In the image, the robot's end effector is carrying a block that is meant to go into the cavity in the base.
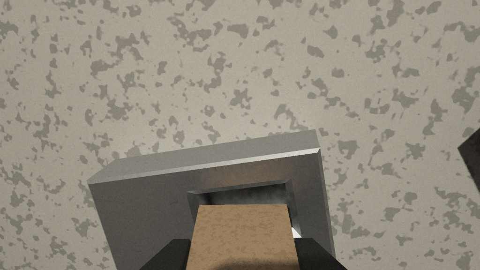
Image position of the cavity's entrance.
(243, 214)

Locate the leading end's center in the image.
(243, 221)

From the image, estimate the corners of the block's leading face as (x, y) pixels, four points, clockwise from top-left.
(202, 205), (283, 204), (282, 236), (204, 236)

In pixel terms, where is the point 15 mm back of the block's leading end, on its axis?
(242, 268)

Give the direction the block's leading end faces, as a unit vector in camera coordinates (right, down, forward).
[0.01, -0.37, 0.93]

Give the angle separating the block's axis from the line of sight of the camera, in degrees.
36°

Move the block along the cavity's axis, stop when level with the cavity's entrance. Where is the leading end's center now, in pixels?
(244, 217)

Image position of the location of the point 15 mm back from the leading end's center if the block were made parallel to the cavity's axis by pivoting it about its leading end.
(233, 262)

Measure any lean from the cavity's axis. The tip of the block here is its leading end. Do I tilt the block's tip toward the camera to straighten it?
No.

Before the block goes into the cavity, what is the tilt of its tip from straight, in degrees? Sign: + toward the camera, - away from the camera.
+3°

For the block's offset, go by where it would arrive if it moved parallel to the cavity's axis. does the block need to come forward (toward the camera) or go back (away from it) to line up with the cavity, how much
forward, 1 mm

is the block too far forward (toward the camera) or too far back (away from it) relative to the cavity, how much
too far back, 1 mm

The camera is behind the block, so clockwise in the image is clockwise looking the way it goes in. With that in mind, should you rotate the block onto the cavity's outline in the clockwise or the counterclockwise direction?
Rotate it in the counterclockwise direction.

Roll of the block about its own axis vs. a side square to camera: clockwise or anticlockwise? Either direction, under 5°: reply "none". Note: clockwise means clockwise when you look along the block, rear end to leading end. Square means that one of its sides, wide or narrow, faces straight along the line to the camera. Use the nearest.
none

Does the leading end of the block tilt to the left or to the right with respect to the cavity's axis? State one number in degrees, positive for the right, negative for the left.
-8

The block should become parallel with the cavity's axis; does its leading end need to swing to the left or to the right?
right
